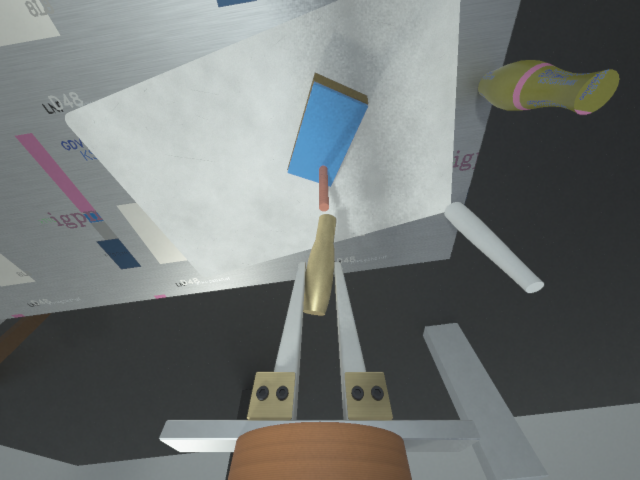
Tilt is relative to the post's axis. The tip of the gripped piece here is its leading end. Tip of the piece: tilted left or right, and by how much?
Right by 9°
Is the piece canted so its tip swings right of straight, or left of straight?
Right
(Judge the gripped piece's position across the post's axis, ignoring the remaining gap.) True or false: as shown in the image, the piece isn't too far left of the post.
True
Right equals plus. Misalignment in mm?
3 mm
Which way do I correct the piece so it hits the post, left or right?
left
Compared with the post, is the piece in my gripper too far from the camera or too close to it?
It's too far from the camera.
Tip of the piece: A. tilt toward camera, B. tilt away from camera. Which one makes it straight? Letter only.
B
